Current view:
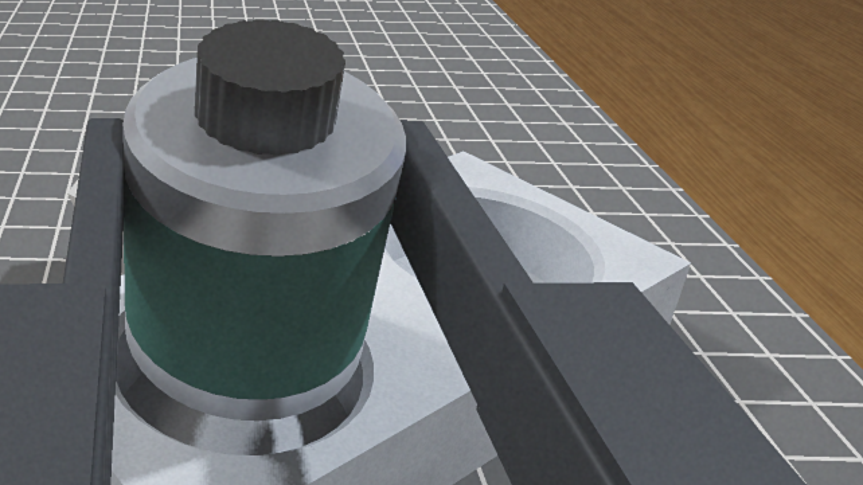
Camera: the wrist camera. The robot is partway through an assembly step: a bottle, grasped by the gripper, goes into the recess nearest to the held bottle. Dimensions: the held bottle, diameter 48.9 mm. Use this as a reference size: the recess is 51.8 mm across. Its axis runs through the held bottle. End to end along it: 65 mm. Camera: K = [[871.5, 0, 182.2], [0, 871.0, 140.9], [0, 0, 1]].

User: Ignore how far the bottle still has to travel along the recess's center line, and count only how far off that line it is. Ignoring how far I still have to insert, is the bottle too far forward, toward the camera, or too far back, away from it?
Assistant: It's too far back.
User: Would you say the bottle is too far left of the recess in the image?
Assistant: No
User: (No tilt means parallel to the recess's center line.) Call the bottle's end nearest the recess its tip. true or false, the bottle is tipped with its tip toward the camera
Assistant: false
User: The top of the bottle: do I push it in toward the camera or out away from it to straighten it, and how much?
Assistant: Out away from the camera, 8 degrees
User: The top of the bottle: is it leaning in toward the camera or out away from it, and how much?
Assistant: In toward the camera, 8 degrees
